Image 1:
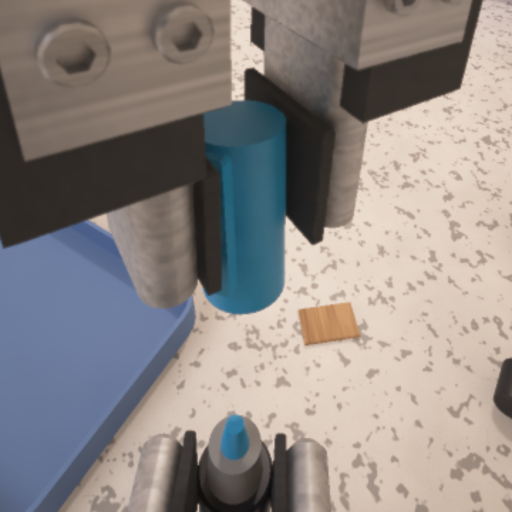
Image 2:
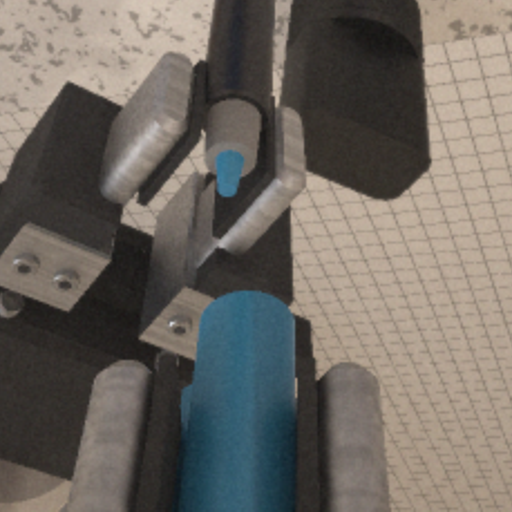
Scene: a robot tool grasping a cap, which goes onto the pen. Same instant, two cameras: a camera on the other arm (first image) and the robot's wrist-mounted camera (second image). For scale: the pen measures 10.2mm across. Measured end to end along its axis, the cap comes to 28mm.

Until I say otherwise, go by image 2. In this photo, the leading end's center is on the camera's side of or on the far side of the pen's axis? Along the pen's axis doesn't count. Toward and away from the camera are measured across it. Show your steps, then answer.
Image 2: leading end at x=247, y=323, pen at x=227, y=190
Image 1: leading end at x=244, y=281, pen at x=234, y=424
Let g be the gap along the axis, d the offset away from image 2's camera, and s the offset to the right in image 2
s ≈ 4.5 mm
In image 2 it looks 16.1 mm out along the axis: 0.78 g + 0.62 d - 0.01 s = 16.1
In image 1 it looks 18.2 mm out along the axis: 0.44 g - 0.82 d + 0.37 s = 18.2
Solving: g = 25.7 mm, d = -6.3 mm
Final answer: Camera's side

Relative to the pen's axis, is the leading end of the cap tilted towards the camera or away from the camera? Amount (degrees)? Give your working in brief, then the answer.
Leading end at x=247, y=323
20 mm back along its center line: x=238, y=496
If it were straight, that would be at x=237, y=505
The difference has a component of 8.4 px towards the camera
At about 4.56 px/mm, that's 8.4 / 4.56 = 1.8 mm
Its rear end leans asin(1.8 / 20) = 5° that way, so its leading end points away from the camera
Final answer: 5° away

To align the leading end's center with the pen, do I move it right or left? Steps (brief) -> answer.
Leading end at x=247, y=323, pen at x=227, y=190
Gap along the axis ≈ 25.7 mm
Pushed straight on, it lands at x=256, y=165
Its miss has a component of 27.1 px right
Scale that way ≈ 5.97 px/mm
Offset = 27.1 / 5.97 = 4.5 mm
Final answer: Left
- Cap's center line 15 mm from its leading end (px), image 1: x=240, y=203
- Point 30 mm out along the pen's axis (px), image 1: x=234, y=306
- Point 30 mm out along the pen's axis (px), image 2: x=209, y=383
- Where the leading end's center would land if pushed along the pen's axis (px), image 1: x=243, y=377

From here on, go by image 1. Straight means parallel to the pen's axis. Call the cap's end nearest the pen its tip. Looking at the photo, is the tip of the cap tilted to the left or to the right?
To the right.

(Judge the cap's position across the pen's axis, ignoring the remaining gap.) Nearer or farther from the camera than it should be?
farther

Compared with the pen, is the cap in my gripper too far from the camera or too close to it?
It's too far from the camera.
